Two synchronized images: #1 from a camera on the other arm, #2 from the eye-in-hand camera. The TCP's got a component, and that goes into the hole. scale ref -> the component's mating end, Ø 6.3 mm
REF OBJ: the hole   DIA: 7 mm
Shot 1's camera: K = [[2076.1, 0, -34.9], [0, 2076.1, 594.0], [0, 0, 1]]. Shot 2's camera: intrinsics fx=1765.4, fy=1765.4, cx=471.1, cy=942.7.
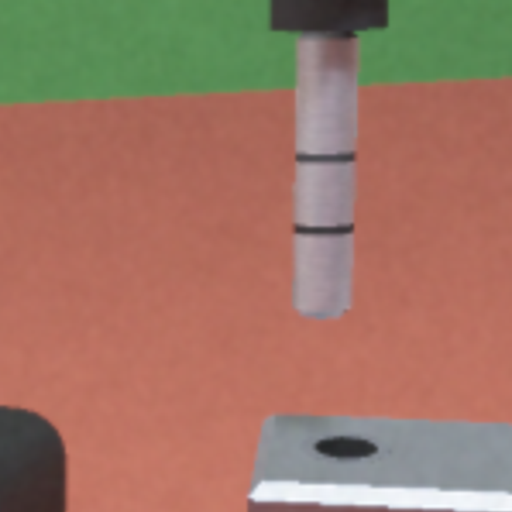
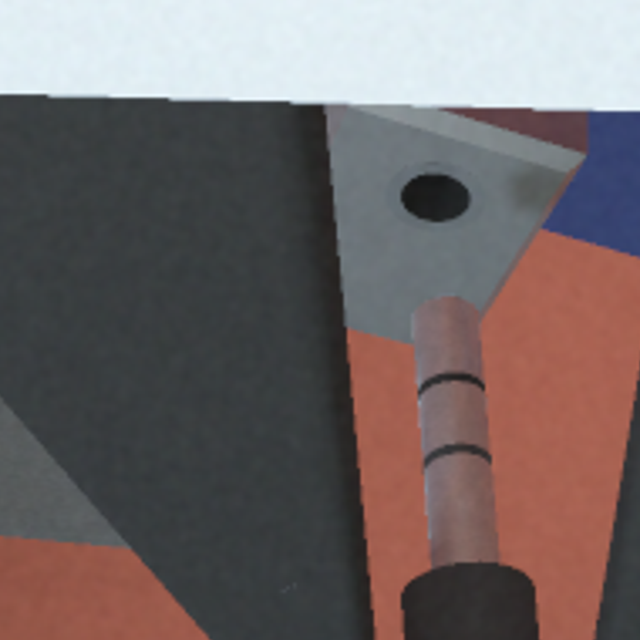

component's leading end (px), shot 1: x=321, y=315
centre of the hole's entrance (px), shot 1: x=345, y=448
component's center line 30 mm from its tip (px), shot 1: x=328, y=28
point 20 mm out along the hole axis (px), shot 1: x=355, y=272
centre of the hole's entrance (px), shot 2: x=435, y=197
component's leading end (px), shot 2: x=444, y=309
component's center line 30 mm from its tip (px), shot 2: x=468, y=594
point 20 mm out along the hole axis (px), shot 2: x=427, y=372
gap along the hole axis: 15.0 mm
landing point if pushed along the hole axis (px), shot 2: x=450, y=177
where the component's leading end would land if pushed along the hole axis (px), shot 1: x=315, y=445

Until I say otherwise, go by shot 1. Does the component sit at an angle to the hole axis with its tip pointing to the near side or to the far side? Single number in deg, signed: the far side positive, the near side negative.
-6

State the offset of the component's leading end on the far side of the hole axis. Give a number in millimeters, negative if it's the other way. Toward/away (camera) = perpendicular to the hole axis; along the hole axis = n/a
0.4

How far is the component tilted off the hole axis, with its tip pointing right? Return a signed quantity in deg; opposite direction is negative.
2

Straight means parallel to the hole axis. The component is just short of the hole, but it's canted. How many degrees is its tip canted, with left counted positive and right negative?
-2°

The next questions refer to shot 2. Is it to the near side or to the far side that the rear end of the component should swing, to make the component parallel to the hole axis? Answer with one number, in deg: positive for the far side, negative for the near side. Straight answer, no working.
0
